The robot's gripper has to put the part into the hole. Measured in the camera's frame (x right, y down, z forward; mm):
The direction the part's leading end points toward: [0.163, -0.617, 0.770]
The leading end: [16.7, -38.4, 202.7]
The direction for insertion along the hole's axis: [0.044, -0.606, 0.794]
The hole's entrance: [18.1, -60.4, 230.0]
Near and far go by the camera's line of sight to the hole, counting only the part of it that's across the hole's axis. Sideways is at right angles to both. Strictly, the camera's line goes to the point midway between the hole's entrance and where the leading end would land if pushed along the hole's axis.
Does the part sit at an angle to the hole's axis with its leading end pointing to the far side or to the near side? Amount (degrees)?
Near side, 1°
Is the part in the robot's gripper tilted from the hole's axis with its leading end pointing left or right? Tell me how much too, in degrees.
Right, 7°
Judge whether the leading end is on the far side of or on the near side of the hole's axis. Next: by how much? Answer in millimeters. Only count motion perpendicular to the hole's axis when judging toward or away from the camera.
Far side, 0.9 mm
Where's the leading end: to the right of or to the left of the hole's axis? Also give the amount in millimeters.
Right, 0.1 mm
